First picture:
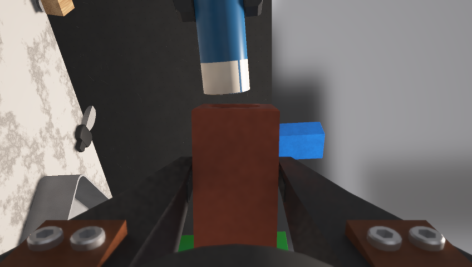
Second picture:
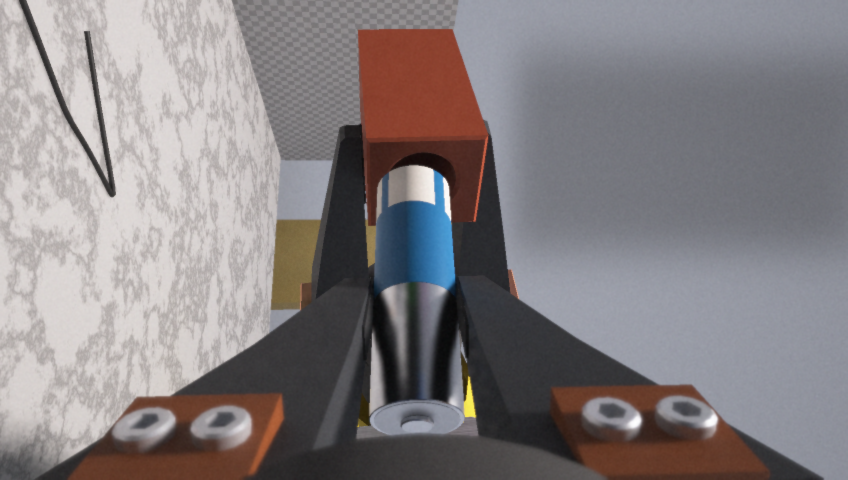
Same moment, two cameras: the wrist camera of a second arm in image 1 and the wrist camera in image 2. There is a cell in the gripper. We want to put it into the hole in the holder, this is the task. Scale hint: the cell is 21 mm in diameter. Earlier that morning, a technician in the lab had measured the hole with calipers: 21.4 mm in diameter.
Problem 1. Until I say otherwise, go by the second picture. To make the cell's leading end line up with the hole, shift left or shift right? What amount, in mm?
right, 3.0 mm

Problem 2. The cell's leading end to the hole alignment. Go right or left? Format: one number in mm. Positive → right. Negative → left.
3.0

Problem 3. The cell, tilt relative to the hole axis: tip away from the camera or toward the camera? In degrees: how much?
toward, 5.6 degrees

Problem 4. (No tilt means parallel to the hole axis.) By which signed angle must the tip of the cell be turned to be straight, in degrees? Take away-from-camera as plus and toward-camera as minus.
+5.6°

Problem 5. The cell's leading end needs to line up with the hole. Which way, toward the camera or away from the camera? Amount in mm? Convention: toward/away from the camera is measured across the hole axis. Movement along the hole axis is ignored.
away, 3.2 mm

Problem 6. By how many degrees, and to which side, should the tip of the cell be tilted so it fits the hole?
5.9° to the left
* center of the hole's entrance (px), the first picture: [234, 105]
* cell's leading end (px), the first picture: [226, 91]
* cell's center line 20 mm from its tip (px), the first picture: [222, 46]
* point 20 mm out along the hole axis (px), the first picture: [234, 60]
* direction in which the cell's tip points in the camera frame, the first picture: [0.08, 0.96, 0.26]
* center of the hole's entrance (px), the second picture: [421, 183]
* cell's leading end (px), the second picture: [413, 190]
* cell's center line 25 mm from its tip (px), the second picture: [414, 258]
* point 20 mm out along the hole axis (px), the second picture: [429, 228]
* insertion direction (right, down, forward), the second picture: [-0.11, -0.69, 0.71]
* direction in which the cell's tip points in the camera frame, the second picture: [-0.02, -0.77, 0.63]
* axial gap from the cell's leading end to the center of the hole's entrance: 6.4 mm
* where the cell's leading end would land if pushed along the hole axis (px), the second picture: [410, 177]
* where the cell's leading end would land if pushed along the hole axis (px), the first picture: [226, 105]

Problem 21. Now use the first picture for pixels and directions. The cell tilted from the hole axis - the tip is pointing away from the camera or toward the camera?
away

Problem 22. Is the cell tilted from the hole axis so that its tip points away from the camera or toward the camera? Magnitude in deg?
away, 6.3 degrees
